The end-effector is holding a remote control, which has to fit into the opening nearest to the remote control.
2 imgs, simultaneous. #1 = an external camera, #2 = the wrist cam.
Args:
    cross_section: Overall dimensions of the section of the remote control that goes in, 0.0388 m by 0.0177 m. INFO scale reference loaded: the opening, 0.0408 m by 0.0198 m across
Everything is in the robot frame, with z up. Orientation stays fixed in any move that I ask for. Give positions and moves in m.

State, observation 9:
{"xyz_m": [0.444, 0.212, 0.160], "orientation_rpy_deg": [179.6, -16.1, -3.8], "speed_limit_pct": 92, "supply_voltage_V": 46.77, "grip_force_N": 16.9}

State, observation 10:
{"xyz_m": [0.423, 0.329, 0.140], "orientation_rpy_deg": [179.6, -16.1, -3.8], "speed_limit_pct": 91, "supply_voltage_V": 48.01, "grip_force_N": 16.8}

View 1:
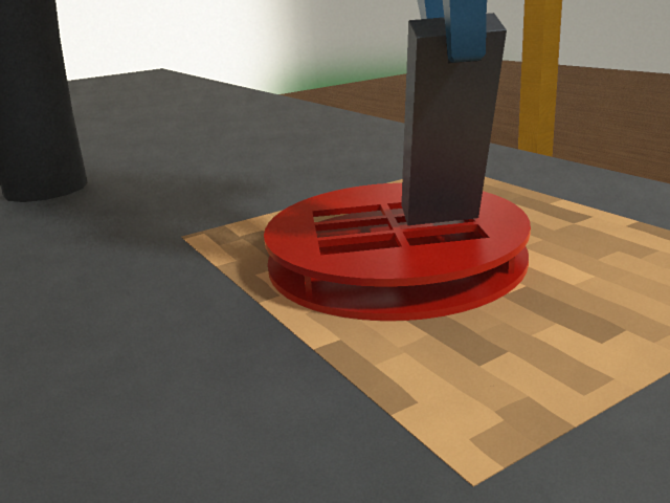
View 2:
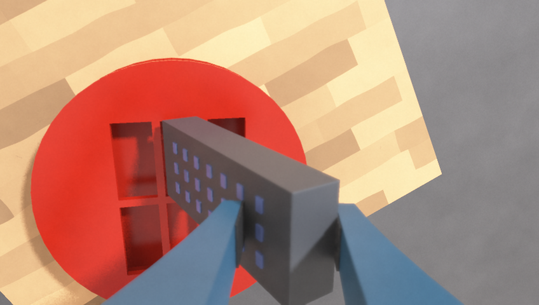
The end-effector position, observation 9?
[0.444, 0.212, 0.160]
